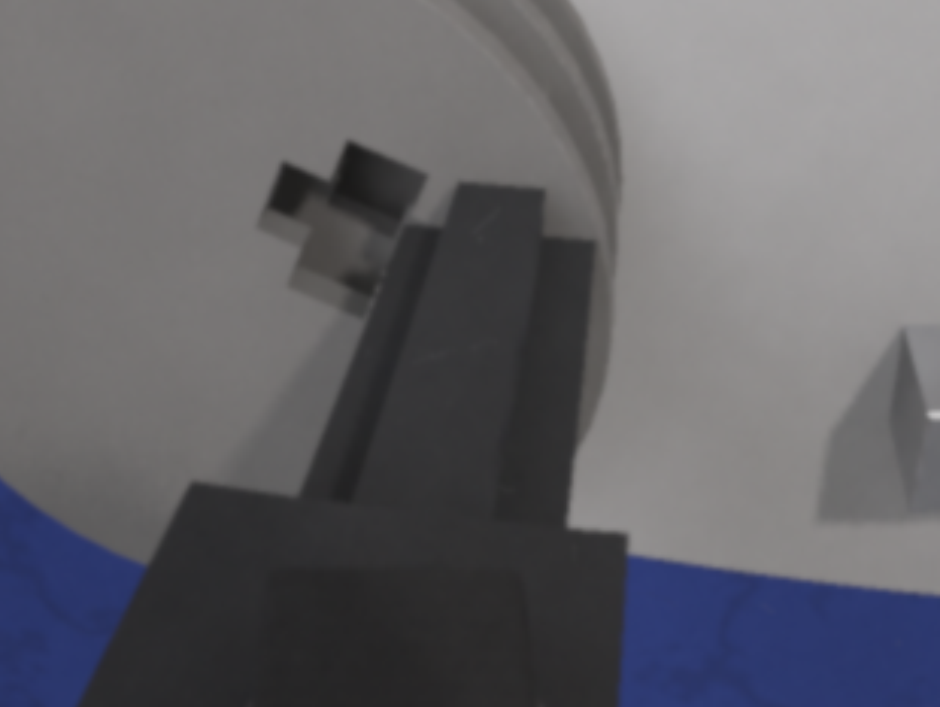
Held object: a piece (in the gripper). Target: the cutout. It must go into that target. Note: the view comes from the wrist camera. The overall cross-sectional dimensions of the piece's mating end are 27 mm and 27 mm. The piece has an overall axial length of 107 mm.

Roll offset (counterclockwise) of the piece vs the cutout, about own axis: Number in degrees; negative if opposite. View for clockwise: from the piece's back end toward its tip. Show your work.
Across its tip, its midline runs from (403, 261) to (593, 277)
Matched to the cutout, that would run from (410, 232) to (584, 306)
So it's rolled about 21° counterclockwise
So: 21

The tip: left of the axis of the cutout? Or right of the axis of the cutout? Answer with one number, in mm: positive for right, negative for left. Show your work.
Tip at (497, 269), cutout at (355, 232)
Gap along the axis ≈ 2.8 mm
Pushed straight in, it lands at (500, 259)
Its miss has a component of 146.3 px right
Scale that way ≈ 6.95 px/mm
Offset = 146.3 / 6.95 = 21.1 mm
So: 21.1

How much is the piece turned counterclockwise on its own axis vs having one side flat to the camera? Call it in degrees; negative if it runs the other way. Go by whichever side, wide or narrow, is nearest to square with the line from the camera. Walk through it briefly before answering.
Across its tip, its midline runs from (403, 261) to (593, 277)
Square to the camera, that would run from (405, 248) to (590, 290)
So it's rolled about 9° counterclockwise
So: 9
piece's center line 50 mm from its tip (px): (445, 492)
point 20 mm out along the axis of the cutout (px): (323, 306)
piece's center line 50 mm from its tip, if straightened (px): (444, 500)
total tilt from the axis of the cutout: 1°
